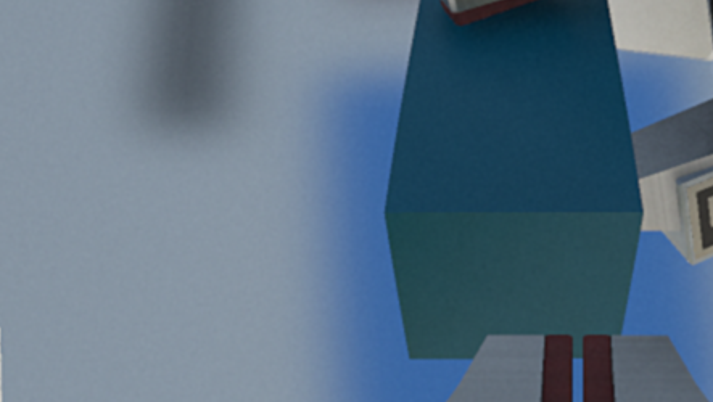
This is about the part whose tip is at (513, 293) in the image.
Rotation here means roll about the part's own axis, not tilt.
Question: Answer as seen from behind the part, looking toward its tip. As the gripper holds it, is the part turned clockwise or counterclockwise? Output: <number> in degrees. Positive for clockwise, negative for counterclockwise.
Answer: -14
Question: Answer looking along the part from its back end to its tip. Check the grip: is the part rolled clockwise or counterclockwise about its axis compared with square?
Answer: Counterclockwise
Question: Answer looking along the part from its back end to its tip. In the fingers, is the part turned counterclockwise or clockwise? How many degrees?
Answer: Counterclockwise, 14°
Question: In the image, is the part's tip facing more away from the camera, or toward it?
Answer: Toward
